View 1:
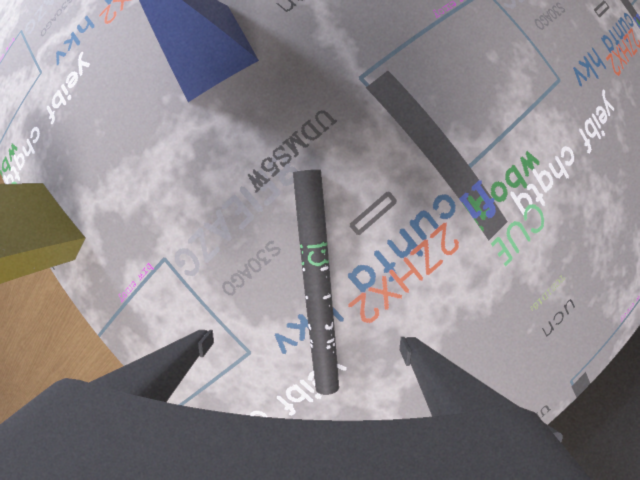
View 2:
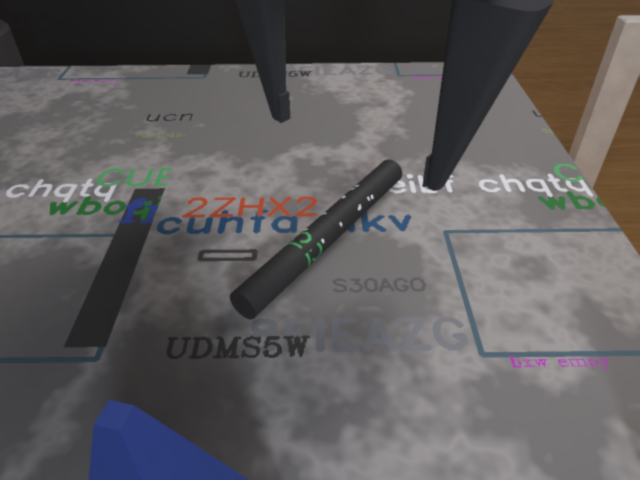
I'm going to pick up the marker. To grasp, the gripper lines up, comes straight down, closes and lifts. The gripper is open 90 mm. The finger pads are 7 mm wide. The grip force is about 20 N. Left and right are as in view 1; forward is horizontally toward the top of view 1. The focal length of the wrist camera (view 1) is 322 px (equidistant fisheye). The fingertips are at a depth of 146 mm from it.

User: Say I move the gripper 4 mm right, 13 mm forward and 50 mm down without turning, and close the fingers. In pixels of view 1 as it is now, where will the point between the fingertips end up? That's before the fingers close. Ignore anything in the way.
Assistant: [316, 286]

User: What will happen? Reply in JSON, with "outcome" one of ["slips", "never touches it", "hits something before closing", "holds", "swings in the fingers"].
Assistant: {"outcome": "holds"}

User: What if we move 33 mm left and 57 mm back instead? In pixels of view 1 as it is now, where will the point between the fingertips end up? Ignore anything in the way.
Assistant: [248, 427]

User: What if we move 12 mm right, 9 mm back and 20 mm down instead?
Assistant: [330, 340]

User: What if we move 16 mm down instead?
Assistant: [307, 328]
